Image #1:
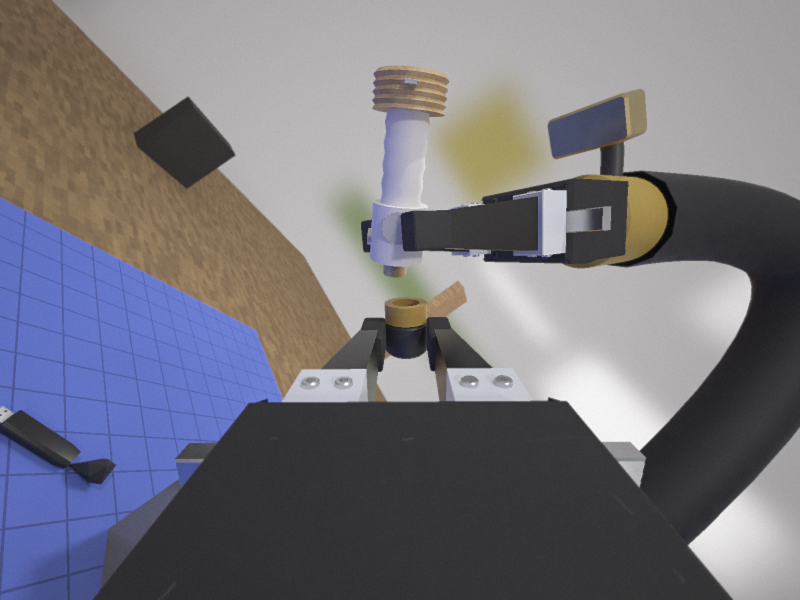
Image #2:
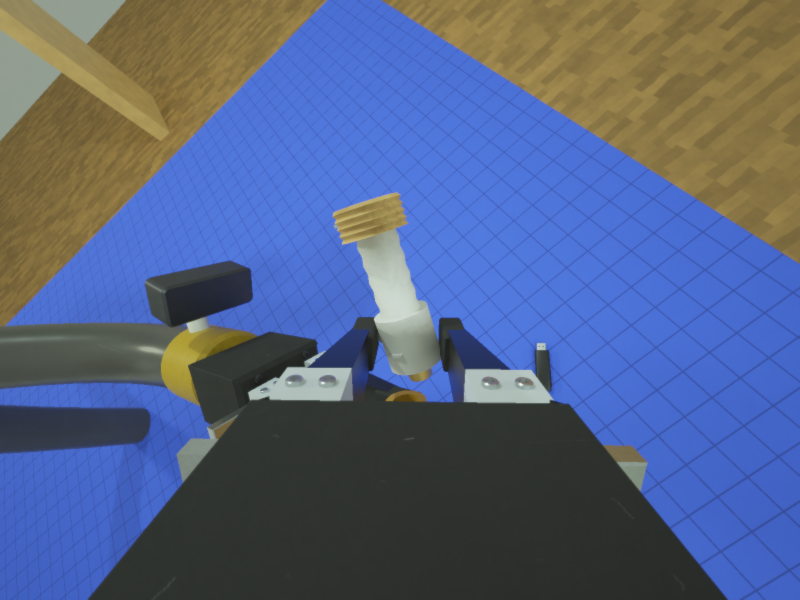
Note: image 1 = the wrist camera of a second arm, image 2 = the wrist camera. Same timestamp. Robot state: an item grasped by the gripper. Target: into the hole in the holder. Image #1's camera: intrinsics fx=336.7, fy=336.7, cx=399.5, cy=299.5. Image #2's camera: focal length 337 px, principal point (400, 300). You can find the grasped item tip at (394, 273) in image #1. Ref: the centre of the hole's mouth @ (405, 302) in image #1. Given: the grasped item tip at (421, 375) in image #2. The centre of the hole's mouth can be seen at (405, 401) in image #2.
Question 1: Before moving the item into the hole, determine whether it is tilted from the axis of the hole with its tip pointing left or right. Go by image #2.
Right
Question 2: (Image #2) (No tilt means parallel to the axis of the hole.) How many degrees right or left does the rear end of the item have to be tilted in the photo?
11° right.
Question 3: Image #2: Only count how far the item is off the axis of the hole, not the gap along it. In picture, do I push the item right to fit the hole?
No
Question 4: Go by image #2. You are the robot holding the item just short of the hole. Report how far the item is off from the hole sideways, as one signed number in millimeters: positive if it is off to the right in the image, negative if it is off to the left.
+8.2 mm
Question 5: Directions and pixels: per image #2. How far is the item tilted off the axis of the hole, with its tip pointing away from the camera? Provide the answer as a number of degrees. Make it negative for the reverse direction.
0
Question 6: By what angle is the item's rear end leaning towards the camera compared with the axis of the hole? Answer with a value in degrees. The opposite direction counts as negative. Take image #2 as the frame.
0
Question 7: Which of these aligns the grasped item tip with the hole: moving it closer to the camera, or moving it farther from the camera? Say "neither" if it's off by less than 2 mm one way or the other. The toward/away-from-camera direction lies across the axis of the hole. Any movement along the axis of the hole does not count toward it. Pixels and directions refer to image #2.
neither
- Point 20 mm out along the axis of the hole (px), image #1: (405, 258)
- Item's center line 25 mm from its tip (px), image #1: (399, 219)
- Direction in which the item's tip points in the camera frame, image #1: [-0.09, 0.91, 0.41]
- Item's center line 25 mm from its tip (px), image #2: (404, 324)
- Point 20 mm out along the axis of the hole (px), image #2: (401, 361)
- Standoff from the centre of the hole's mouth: 12.1 mm
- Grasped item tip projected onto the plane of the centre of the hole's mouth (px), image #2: (423, 399)
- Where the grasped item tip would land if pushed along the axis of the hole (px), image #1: (394, 299)
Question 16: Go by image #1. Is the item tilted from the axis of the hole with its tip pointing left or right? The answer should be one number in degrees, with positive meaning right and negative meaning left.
-6
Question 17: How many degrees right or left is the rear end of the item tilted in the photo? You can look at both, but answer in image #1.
6° right.
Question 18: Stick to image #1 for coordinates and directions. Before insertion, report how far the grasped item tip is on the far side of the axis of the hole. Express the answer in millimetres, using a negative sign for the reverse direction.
6.5
